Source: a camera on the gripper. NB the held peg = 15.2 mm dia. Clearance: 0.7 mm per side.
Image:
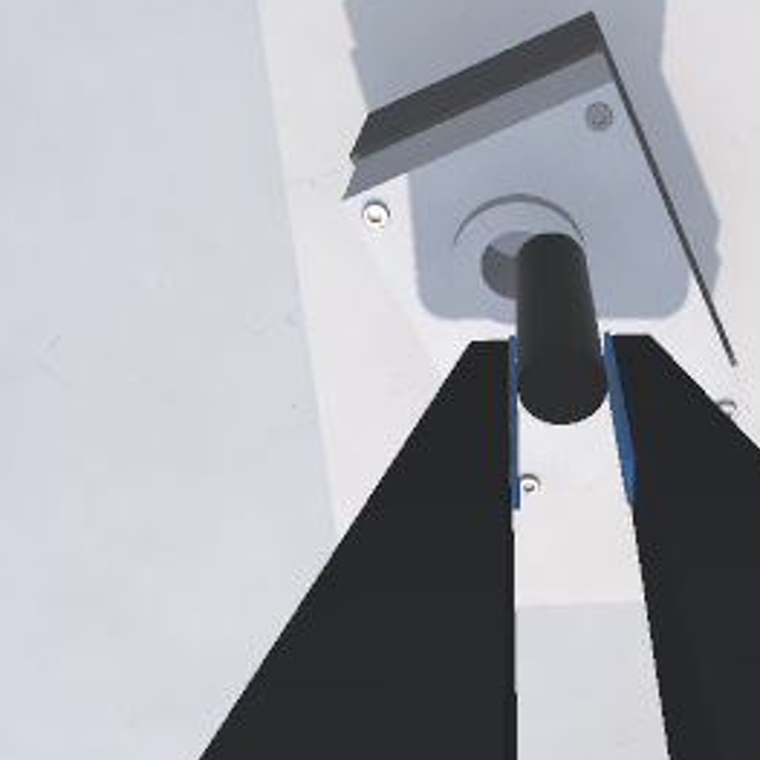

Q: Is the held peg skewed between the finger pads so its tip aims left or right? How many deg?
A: 0 degrees

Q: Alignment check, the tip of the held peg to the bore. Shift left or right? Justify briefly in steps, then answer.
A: Tip at (550, 265), bore at (518, 266)
Gap along the axis ≈ 3.2 mm
Pushed straight in, it lands at (550, 258)
Its miss has a component of 31.5 px right
Scale that way ≈ 4.65 px/mm
Offset = 31.5 / 4.65 = 6.8 mm
Answer: left

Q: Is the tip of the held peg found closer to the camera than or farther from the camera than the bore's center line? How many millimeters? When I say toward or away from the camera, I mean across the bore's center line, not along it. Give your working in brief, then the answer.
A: Tip at (550, 265), bore at (518, 266)
Gap along the axis ≈ 3.2 mm
Pushed straight in, it lands at (550, 258)
Its miss has a component of 5.4 px closer to the camera
Scale that way ≈ 4.21 px/mm
Offset = 5.4 / 4.21 = 1.3 mm
Answer: 1.3 mm closer
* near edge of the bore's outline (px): (516, 230)
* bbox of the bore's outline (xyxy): [480, 230, 557, 300]
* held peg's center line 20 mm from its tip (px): (555, 309)
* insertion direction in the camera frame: [-0.02, -0.45, 0.89]
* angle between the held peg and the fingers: 0 degrees
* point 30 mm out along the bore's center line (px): (520, 335)
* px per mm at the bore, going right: 4.6
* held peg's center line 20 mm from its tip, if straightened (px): (555, 309)
